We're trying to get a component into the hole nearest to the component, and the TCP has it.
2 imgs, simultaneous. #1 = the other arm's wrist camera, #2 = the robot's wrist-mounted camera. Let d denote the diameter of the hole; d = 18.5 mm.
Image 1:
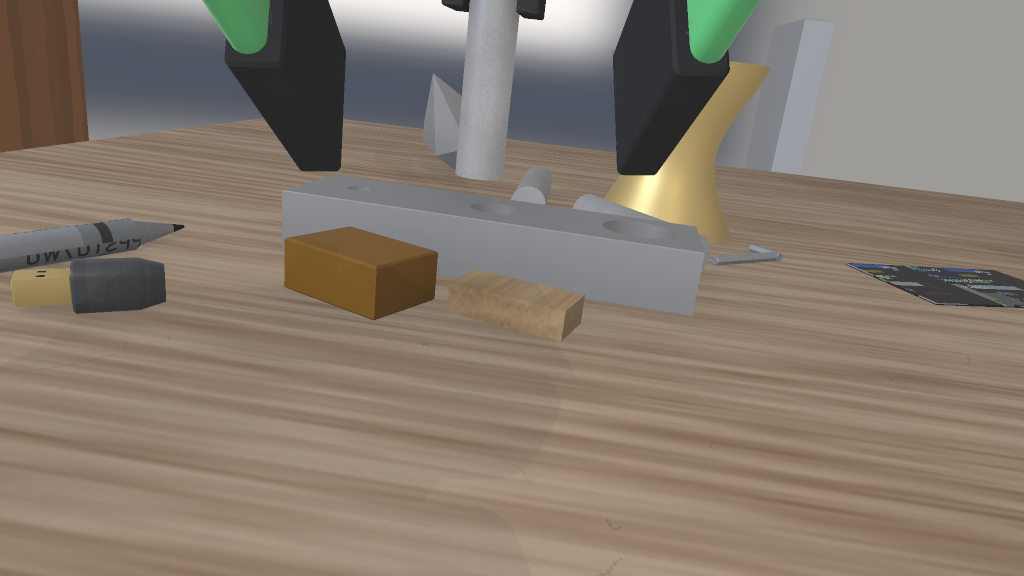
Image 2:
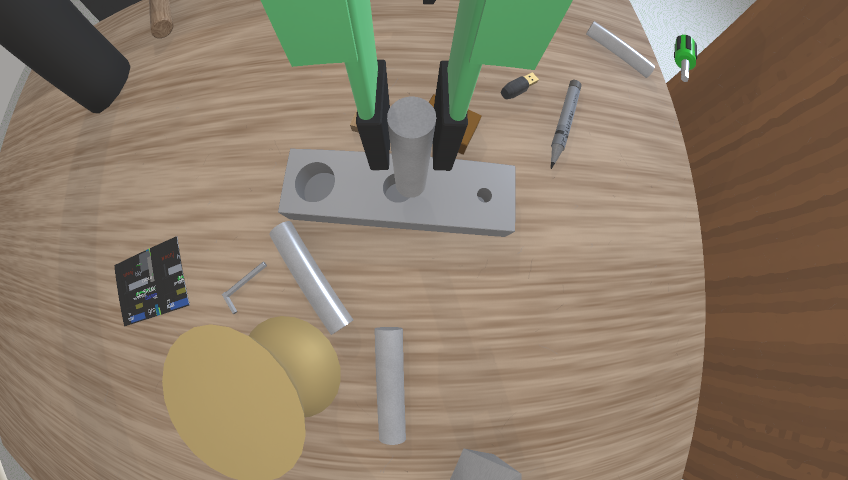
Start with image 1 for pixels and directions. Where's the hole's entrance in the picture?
(495, 208)
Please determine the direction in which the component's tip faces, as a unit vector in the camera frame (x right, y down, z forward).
[-0.11, 0.95, 0.31]
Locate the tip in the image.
(478, 175)
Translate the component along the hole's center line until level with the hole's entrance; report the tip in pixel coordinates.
(476, 205)
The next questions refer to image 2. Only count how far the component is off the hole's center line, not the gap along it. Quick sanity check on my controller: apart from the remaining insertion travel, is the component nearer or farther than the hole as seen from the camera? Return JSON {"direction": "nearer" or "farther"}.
{"direction": "nearer"}
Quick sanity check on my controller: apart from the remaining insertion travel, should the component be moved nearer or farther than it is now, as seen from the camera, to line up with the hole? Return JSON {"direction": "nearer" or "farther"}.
{"direction": "farther"}
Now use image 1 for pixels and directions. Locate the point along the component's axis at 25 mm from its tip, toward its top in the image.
(485, 104)
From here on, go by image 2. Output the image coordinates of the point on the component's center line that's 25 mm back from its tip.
(410, 167)
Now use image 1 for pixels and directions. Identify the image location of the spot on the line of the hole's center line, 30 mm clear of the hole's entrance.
(504, 123)
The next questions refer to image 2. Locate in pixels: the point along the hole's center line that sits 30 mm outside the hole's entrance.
(396, 169)
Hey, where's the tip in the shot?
(410, 183)
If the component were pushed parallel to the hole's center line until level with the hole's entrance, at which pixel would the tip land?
(410, 188)
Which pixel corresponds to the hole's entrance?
(398, 187)
